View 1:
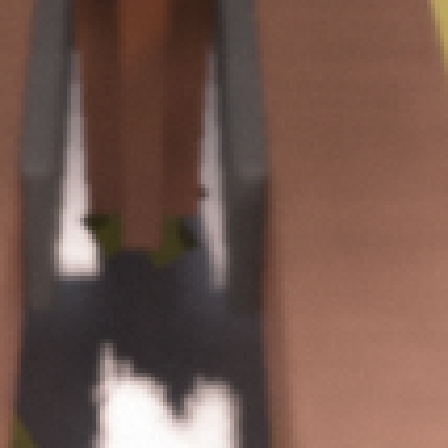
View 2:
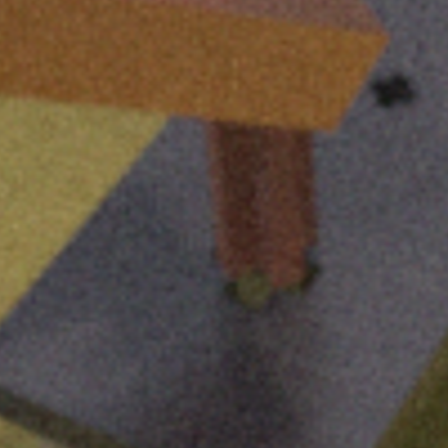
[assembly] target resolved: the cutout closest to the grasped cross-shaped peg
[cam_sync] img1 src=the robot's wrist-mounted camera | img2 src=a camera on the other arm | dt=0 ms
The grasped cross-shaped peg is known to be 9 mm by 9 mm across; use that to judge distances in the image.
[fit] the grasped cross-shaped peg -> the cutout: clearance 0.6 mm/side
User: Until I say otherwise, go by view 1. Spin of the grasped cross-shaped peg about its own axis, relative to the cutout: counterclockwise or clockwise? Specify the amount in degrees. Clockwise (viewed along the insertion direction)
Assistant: Clockwise, 34°
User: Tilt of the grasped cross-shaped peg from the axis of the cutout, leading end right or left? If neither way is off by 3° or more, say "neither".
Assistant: neither
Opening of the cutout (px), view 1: (144, 206)
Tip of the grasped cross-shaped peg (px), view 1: (142, 197)
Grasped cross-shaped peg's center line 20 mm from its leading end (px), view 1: (143, 94)
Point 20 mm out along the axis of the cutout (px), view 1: (145, 106)
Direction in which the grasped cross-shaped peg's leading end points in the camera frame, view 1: [0.07, 0.45, 0.89]
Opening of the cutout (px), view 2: (266, 262)
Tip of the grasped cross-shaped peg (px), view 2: (268, 250)
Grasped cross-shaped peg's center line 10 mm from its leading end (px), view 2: (262, 177)
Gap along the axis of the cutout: 1.4 mm
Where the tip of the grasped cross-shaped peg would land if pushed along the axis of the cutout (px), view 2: (268, 260)
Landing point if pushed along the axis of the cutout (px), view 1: (142, 203)
